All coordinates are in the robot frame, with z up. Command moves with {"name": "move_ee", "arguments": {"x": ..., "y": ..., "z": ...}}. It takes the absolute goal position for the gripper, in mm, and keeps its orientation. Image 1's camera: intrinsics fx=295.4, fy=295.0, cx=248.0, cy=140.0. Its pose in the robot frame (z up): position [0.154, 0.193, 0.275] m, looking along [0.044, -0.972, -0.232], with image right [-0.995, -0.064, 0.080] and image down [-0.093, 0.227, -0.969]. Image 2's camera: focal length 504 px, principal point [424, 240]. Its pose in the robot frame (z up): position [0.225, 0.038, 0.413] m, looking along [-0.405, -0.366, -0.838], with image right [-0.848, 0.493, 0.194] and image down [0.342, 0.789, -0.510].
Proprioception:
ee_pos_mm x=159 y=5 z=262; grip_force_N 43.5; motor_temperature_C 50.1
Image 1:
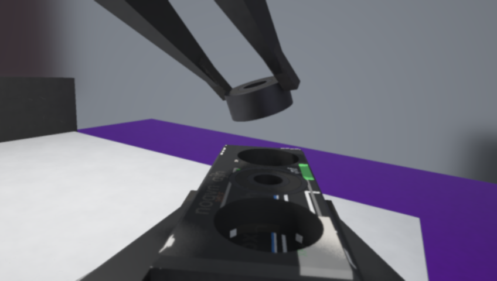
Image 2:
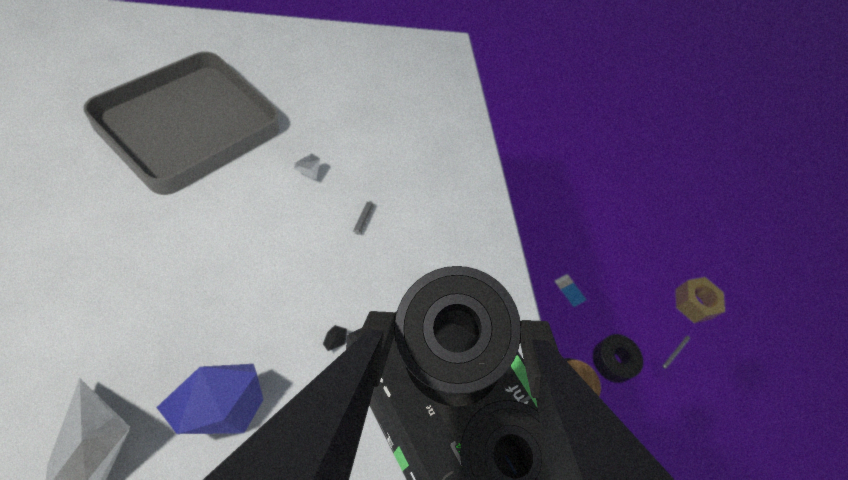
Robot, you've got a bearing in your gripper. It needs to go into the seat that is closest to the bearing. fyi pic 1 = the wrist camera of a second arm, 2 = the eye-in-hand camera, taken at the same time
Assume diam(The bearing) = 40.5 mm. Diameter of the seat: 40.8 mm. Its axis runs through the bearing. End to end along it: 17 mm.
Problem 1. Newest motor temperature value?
50.1 C
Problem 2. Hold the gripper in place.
{"name": "move_ee", "arguments": {"x": 159, "y": 5, "z": 262}}
